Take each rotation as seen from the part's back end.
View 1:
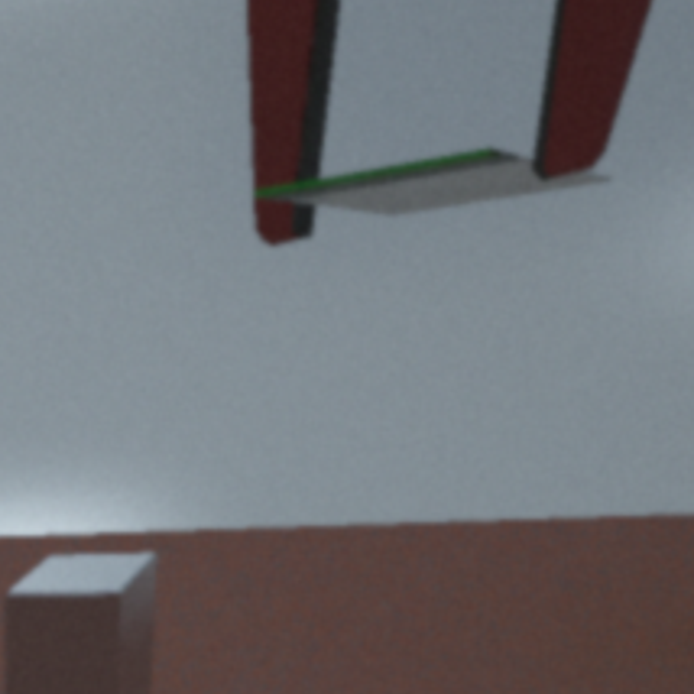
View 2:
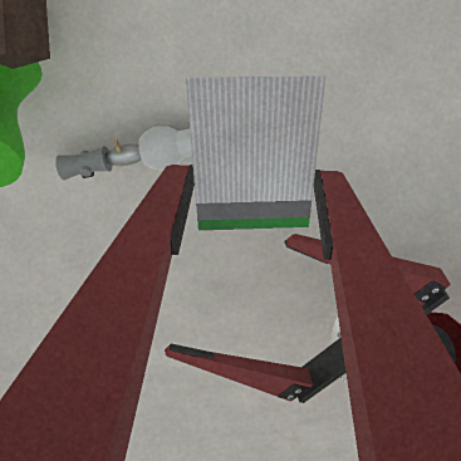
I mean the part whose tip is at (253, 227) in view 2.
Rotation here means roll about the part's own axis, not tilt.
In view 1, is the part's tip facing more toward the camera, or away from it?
toward

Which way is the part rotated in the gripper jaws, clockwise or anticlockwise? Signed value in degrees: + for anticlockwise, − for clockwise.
5
